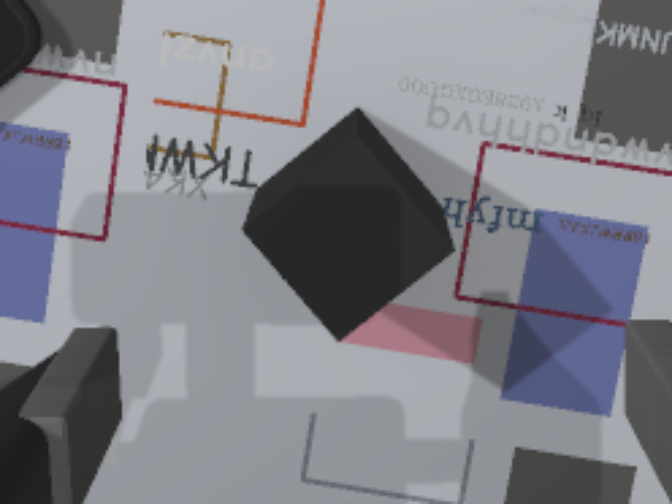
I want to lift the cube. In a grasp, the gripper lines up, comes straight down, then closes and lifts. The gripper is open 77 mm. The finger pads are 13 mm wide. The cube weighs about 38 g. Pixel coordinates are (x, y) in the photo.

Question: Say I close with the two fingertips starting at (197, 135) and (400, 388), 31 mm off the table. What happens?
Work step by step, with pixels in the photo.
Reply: Way in: clear.
The fingers overlap it by 4 mm from their tips.
Width at the pads: 34 mm
Once gripped, the pads press on it head-on.
Weight: about 38 g
Center of mass: (348, 217), 14 mm horizontally from the middle of where it's gripped
The pads can hold that.
Answer: It's held firmly, and lifts cleanly.
